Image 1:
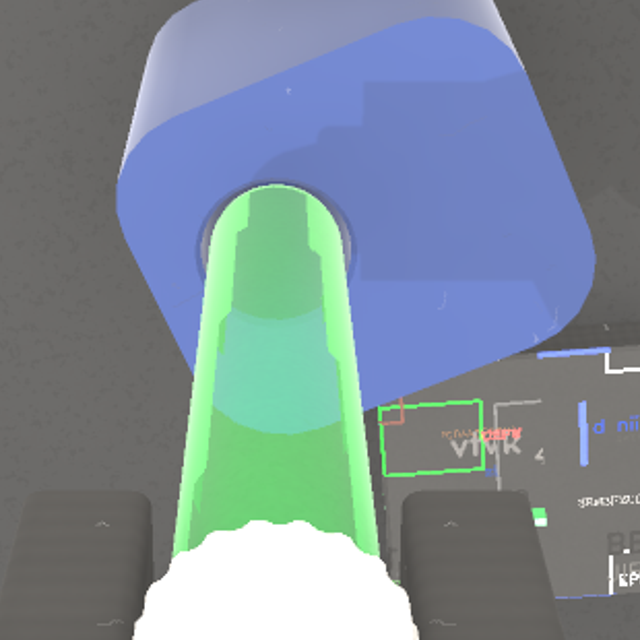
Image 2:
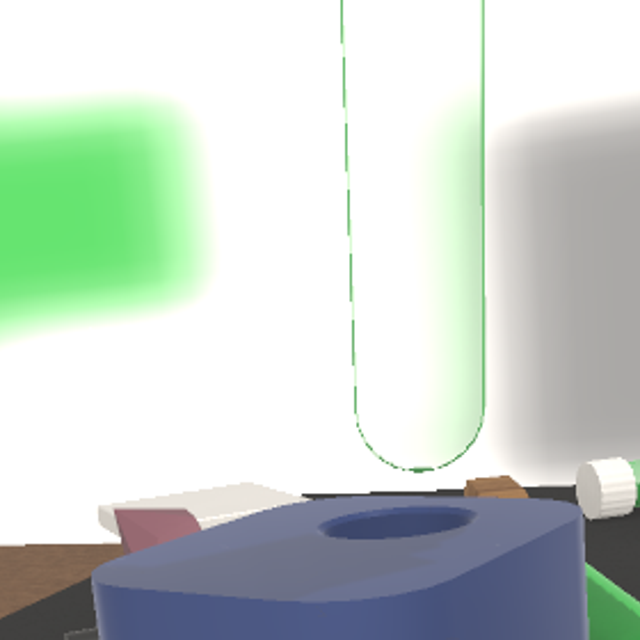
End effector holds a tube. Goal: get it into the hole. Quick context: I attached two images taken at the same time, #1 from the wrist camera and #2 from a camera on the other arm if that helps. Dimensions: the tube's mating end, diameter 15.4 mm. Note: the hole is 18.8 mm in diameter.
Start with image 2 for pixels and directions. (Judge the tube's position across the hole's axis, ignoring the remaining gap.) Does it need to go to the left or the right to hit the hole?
left

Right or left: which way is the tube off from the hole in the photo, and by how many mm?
Right, 3.4 mm

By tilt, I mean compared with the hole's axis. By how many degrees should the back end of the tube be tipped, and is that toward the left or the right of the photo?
3°, toward the left.

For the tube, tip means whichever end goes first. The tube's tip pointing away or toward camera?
away

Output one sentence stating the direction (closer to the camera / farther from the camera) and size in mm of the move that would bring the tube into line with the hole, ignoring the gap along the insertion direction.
Move it 4.8 mm farther from the camera.

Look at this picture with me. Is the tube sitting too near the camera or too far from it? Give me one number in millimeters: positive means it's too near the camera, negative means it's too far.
+4.8 mm

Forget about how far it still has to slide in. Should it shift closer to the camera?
No
